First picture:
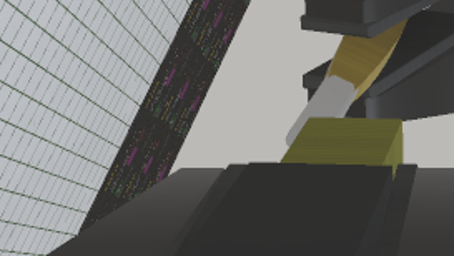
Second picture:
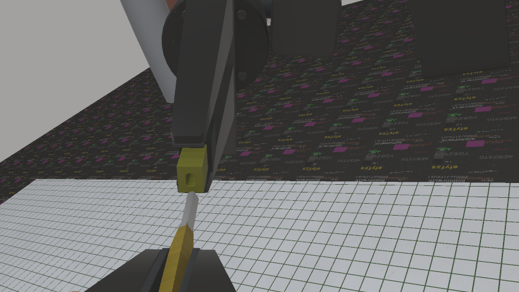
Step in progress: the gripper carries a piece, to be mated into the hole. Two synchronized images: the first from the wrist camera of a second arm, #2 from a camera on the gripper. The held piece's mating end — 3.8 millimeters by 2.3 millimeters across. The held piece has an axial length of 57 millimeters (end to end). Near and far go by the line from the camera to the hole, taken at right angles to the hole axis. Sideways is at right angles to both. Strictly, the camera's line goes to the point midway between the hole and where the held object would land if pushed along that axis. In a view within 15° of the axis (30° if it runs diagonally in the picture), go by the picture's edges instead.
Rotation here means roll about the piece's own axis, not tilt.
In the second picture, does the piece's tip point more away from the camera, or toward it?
away

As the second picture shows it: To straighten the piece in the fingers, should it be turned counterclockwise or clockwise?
clockwise

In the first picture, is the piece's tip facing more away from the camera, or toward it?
toward
